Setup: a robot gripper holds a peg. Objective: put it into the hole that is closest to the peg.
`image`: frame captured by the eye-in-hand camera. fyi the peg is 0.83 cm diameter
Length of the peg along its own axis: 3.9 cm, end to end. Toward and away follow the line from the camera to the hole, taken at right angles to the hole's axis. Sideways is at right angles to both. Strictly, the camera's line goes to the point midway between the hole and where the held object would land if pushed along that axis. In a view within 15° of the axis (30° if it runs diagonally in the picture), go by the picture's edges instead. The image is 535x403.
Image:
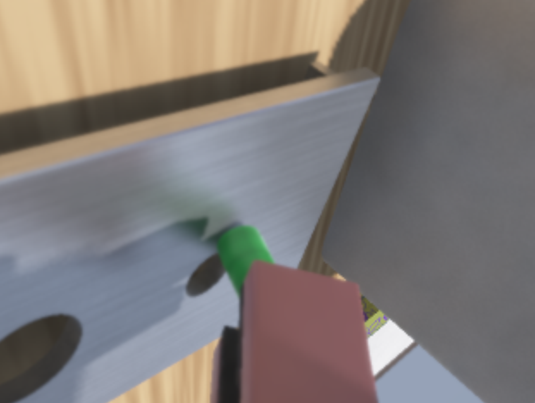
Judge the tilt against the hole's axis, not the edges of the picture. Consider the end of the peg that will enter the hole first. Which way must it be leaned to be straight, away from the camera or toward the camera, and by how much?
Toward the camera, 15°
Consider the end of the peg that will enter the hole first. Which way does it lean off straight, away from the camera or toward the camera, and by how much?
Away from the camera, 15°
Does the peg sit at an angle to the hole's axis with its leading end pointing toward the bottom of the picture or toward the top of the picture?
up
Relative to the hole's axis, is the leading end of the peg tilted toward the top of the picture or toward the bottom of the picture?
up
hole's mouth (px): (208, 274)
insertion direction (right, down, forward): [-0.67, -0.57, 0.47]
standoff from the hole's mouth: 1.7 mm
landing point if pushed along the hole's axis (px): (232, 236)
